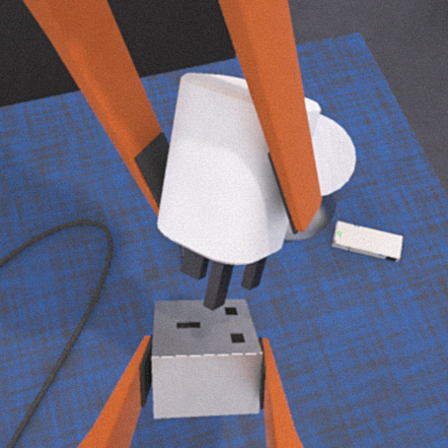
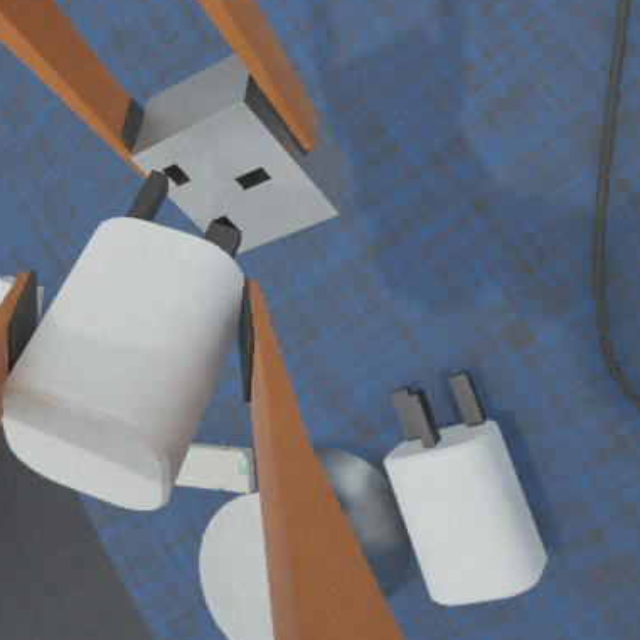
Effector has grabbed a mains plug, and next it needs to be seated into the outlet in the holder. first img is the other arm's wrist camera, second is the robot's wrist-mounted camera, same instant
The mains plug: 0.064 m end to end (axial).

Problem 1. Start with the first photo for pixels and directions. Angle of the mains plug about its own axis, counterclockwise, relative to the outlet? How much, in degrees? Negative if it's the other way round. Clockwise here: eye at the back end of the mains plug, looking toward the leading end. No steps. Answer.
-39.8
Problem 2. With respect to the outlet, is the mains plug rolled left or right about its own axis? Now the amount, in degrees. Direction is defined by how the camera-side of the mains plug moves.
39.8 deg left
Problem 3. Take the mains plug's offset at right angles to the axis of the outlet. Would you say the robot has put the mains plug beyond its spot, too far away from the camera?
No
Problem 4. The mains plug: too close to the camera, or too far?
Too close
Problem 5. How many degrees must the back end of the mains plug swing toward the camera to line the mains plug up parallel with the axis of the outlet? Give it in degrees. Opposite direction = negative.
-5.0
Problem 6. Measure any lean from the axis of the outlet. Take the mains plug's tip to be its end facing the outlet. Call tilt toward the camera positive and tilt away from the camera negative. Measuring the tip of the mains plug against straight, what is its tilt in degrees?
-5.0°
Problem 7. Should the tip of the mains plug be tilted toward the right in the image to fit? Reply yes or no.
yes
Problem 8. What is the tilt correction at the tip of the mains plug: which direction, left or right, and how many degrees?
Right, 10.5°
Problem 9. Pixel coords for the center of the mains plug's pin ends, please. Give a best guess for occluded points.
[209, 284]
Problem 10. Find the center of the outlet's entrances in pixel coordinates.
[208, 324]
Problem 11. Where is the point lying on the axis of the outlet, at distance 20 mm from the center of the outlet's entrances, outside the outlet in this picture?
[209, 274]
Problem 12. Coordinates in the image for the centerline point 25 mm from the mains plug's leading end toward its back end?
[225, 216]
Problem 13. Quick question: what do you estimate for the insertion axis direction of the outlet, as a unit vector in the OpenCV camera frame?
[-0.04, 0.92, 0.39]
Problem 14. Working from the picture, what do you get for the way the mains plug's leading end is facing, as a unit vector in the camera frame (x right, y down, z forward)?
[-0.22, 0.87, 0.45]
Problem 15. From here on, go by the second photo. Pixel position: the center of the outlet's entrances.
[230, 188]
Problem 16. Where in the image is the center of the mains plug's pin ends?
[197, 221]
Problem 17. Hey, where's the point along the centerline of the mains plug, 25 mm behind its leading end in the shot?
[158, 300]
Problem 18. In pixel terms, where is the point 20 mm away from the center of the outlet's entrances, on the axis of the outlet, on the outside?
[219, 244]
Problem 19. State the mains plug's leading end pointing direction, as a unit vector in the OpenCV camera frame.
[0.34, -0.66, 0.67]
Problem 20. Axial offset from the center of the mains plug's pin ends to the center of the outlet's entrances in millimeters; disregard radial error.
20 mm
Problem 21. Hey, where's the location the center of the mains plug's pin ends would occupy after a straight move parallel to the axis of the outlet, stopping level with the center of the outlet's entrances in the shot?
[209, 164]
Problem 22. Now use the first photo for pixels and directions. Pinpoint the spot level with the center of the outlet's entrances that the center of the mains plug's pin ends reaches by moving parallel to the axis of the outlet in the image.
[209, 337]
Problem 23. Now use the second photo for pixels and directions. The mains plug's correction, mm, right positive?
6 mm
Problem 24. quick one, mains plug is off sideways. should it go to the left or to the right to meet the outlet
to the right
